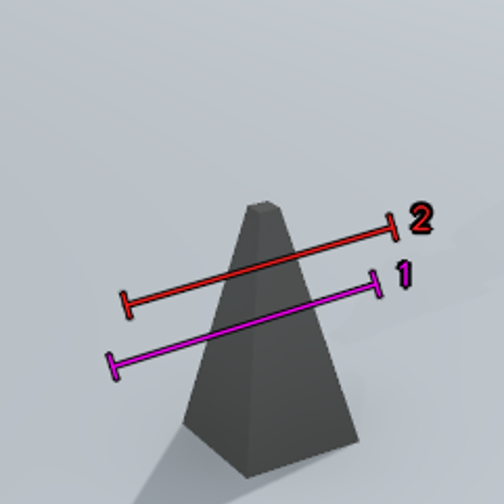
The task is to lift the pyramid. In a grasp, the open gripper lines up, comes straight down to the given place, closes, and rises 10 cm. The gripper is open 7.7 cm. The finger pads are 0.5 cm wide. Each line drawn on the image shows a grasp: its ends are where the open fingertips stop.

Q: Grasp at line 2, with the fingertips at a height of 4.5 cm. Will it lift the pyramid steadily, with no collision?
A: Yes
